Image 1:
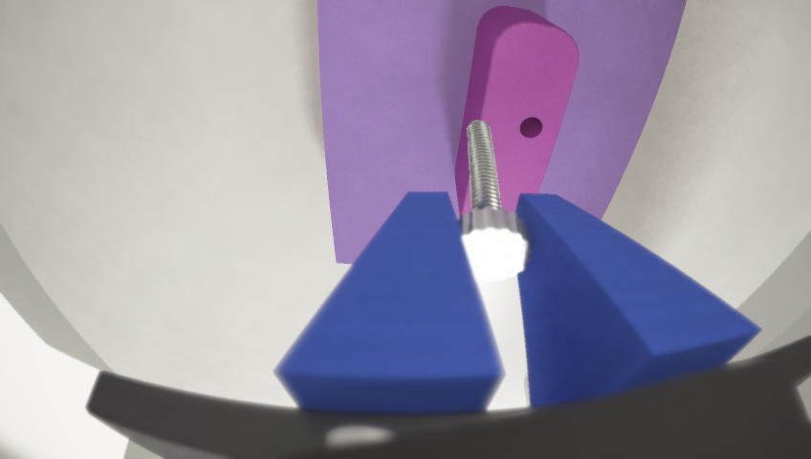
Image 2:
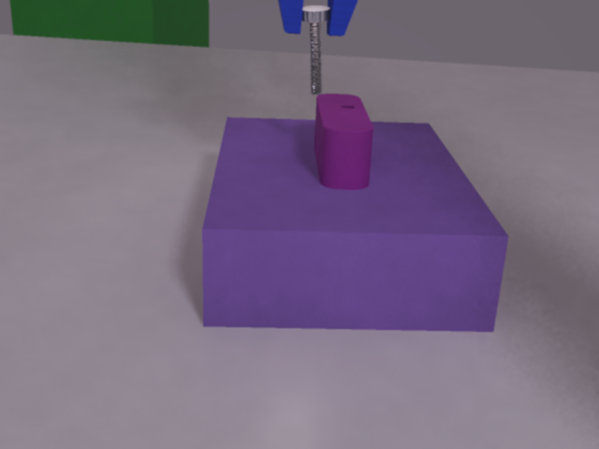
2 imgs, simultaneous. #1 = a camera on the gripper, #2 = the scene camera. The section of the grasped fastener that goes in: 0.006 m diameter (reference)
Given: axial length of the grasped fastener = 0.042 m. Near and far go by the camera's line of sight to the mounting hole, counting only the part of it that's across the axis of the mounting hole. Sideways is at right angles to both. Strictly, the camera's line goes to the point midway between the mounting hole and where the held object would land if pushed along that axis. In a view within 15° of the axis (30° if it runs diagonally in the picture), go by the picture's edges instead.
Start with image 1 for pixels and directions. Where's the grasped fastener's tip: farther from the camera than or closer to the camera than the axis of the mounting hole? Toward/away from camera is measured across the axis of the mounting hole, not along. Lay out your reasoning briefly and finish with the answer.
Image 1: tip at (478, 129), mounting hole at (531, 127)
Image 2: tip at (316, 93), mounting hole at (347, 107)
Let g be the gap along the axis, d the offset away from image 1's camera, and s the offset to the right in image 1
s ≈ -13.3 mm
In image 1 it looks -6.0 mm out along the axis: 0.52 g + 0.85 d + 0.11 s = -6.0
In image 2 it looks 5.8 mm out along the axis: 0.97 g - 0.19 d + 0.15 s = 5.8
Solving: g = 6.2 mm, d = -9.2 mm
Answer: closer
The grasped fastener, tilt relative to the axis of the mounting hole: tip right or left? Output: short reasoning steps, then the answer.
Tip at (478, 129)
30 mm back along its center line: (486, 210)
If it were straight, that would be at (498, 203)
The difference has a component of 14.3 px left
At about 5.18 px/mm, that's 14.3 / 5.18 = 2.8 mm
Its back end leans asin(2.8 / 30) = 5° that way, so its tip points right
Answer: right
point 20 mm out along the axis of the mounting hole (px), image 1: (551, 167)
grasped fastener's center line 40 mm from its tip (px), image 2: (315, 12)
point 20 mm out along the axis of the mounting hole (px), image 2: (350, 67)
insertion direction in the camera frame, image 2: [-0.04, 0.92, 0.39]
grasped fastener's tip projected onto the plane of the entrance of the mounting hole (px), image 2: (315, 105)
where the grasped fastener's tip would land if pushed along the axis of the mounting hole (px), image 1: (475, 118)
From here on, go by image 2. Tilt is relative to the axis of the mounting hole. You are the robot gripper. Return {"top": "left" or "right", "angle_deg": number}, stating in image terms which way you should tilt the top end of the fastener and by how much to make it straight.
{"top": "right", "angle_deg": 3}
